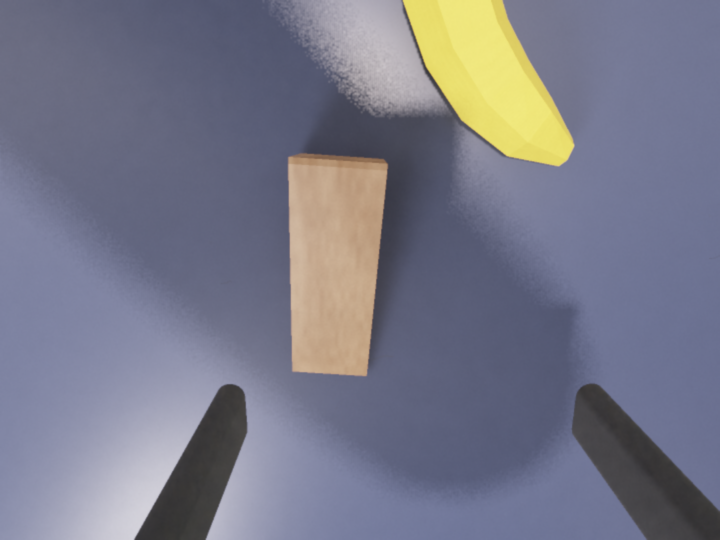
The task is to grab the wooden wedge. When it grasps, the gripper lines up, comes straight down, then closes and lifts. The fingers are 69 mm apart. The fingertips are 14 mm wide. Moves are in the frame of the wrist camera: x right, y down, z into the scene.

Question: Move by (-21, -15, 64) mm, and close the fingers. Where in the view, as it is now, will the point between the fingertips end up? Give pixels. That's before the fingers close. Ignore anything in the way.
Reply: (329, 313)

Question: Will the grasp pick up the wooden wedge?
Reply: No.

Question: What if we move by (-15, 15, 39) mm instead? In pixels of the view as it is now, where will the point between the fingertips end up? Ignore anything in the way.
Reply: (344, 422)

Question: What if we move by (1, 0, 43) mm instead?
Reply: (399, 368)

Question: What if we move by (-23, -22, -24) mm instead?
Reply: (285, 320)

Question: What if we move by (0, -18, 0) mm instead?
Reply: (409, 325)
